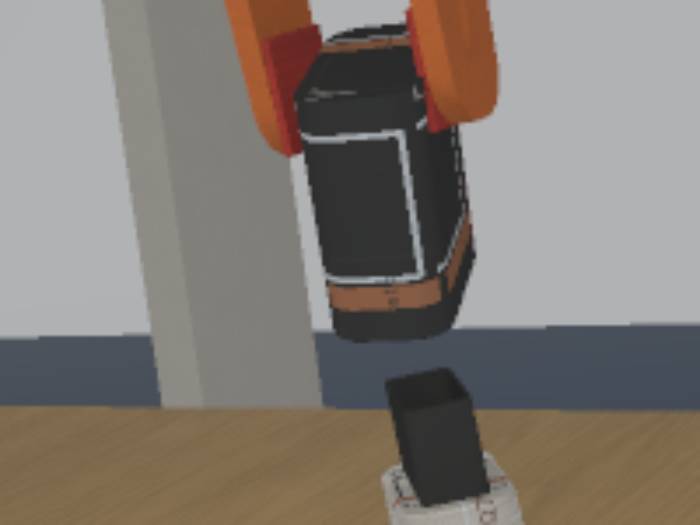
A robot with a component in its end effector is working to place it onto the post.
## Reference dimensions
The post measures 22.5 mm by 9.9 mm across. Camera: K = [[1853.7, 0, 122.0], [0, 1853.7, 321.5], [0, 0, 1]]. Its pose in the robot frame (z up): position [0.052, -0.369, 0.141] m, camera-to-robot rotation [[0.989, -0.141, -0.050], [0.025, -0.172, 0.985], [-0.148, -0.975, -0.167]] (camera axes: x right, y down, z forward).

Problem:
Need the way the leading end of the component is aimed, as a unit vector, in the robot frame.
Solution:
[0.05, 0.26, -0.96]

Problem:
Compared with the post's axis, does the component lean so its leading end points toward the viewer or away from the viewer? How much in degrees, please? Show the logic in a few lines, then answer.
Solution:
If it were straight, the component would be seen about 80° from end-on
It's seen about 65° from end-on
Its back end leans 80 - 65 = 15° toward the viewer, so its leading end points away from the viewer
Answer: 15° away

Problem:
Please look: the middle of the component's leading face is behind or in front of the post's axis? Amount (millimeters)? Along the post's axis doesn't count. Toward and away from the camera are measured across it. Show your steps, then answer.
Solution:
Leading end at (406, 293), post at (426, 388)
Gap along the axis ≈ 14.9 mm
Pushed straight on, it lands at (428, 395)
Its miss has a component of 7.0 px toward the viewer
Scale that way ≈ 1.64 px/mm
Offset = 7.0 / 1.64 = 4.3 mm
Answer: 4.3 mm in front

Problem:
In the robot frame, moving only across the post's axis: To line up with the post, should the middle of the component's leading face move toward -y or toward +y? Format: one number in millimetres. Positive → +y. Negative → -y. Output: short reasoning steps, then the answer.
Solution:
Move to the right ≈ -0.1 mm, along [0.99, -0.09, 0.08]
Move away from the viewer ≈ 4.3 mm, along [0.09, 1.00, 0.01]
y: -0.1 × -0.09 + 4.3 × 1.0 = 4.3 mm
Answer: 4.3

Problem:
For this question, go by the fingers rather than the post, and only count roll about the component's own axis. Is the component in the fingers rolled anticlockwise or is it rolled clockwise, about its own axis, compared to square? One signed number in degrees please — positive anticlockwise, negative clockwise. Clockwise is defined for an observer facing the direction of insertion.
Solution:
12

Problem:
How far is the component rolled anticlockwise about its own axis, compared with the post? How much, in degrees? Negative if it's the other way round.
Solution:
-19

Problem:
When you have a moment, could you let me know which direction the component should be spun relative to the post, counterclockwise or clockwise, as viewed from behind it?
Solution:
Counterclockwise

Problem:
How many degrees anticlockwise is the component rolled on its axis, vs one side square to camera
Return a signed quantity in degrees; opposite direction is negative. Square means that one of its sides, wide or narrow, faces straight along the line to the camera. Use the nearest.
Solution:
-13

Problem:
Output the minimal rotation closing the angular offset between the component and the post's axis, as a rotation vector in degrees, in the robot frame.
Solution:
[-15, -2, -1]
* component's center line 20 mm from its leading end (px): (386, 161)
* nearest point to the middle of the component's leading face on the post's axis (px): (405, 288)
